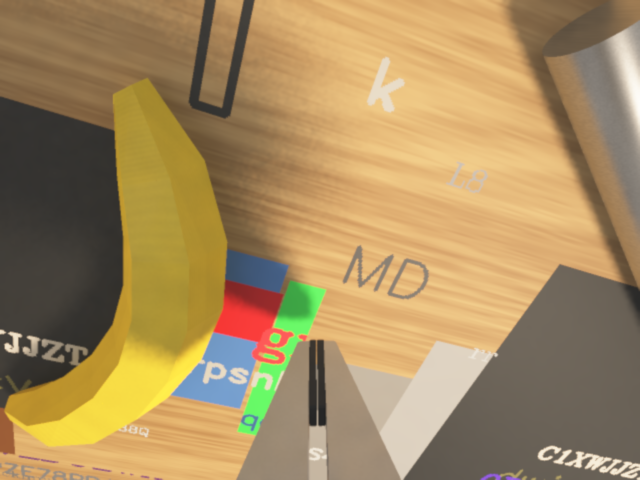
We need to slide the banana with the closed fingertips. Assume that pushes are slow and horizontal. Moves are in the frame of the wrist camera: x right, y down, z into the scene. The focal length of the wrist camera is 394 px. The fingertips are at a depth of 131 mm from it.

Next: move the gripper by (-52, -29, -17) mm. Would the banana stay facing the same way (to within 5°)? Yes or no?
No
